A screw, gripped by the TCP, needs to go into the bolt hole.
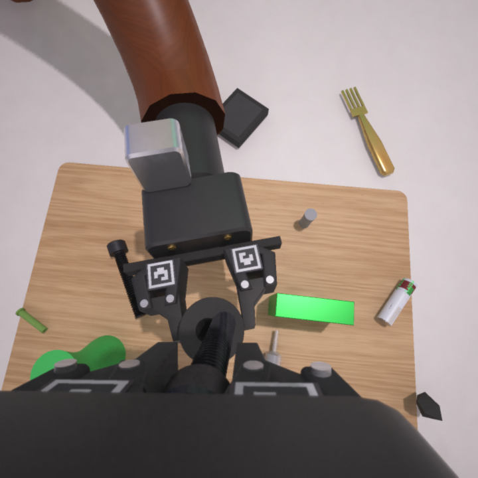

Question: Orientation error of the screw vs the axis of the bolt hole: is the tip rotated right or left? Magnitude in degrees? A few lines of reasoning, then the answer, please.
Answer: Tip at (224, 322)
50 mm back along its center line: (209, 367)
If it were straight, that would be at (215, 310)
The difference has a component of 4.8 px left
At about 3.0 px/mm, that's 4.8 / 3.0 = 1.6 mm
Its back end leans asin(1.6 / 50) = 2° that way, so its tip points right
=> right, 2°

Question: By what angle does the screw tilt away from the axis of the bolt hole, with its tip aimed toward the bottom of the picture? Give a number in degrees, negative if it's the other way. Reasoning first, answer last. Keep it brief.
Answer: Tip at (224, 322)
50 mm back along its center line: (209, 367)
If it were straight, that would be at (215, 310)
The difference has a component of 55.9 px toward the bottom of the picture
At about 3.17 px/mm, that's 55.9 / 3.17 = 17.6 mm
Its back end leans asin(17.6 / 50) = 21° that way, so its tip points toward the top of the picture
=> -21

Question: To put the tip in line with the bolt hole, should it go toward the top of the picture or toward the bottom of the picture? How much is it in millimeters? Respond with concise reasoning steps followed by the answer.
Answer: Tip at (224, 322), bolt hole at (207, 330)
Gap along the axis ≈ 4.2 mm
Pushed straight in, it lands at (224, 323)
Its miss has a component of 6.9 px toward the top of the picture
Scale that way ≈ 2.01 px/mm
Offset = 6.9 / 2.01 = 3.4 mm
=> down, 3.4 mm
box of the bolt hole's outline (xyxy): [195, 317, 219, 342]
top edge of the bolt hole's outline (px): (207, 317)
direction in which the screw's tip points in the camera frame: [0.04, -0.02, 1.00]
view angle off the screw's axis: 17°
